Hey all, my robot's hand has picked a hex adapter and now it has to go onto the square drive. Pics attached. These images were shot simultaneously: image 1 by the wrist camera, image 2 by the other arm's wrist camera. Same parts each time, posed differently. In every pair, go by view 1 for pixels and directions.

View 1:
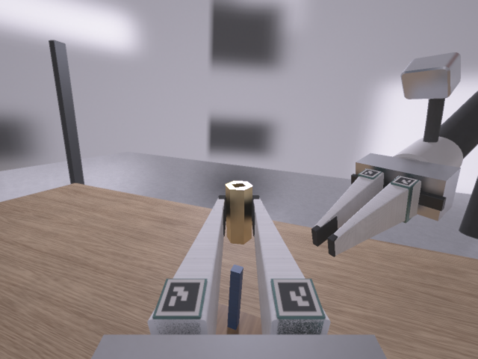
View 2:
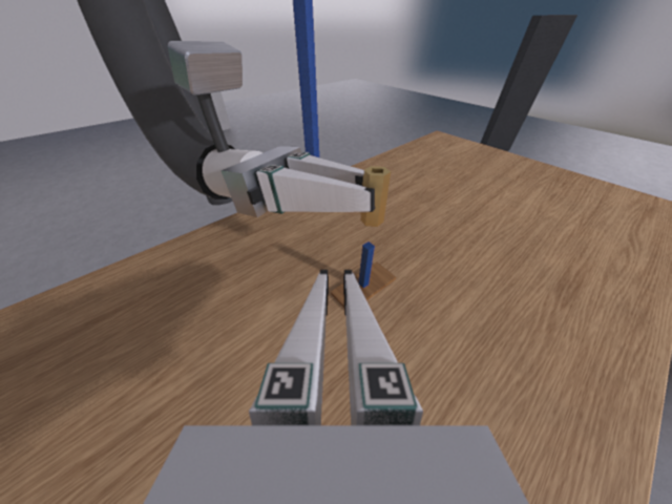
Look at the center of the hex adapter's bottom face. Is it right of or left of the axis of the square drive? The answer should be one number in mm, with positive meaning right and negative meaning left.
0

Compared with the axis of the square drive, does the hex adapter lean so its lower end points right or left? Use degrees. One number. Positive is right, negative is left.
+4

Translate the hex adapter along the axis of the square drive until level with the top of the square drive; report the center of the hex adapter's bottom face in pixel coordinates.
(237, 268)

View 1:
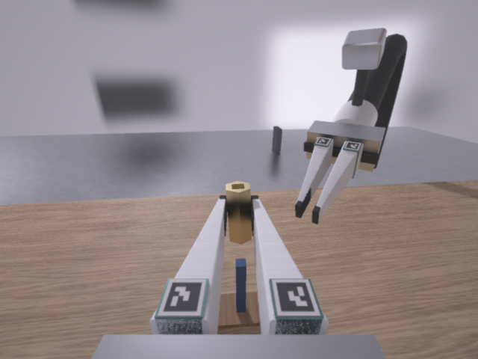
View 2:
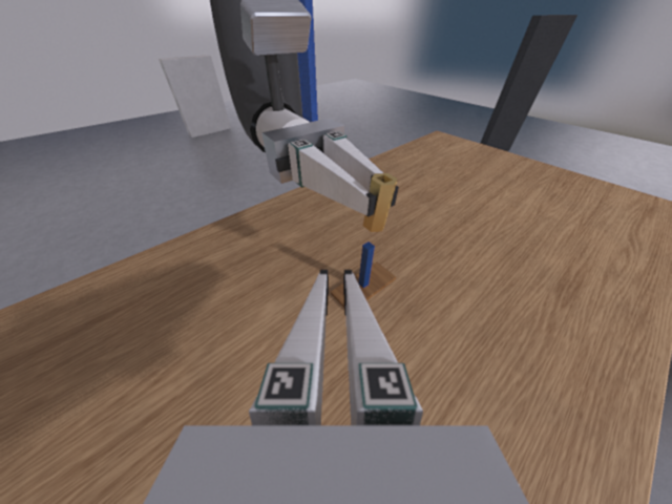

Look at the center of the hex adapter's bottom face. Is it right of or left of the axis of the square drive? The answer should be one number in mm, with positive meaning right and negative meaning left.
-1

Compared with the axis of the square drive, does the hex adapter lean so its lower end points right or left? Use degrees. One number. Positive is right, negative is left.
+3

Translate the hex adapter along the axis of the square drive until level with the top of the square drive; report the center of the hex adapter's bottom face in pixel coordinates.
(240, 260)
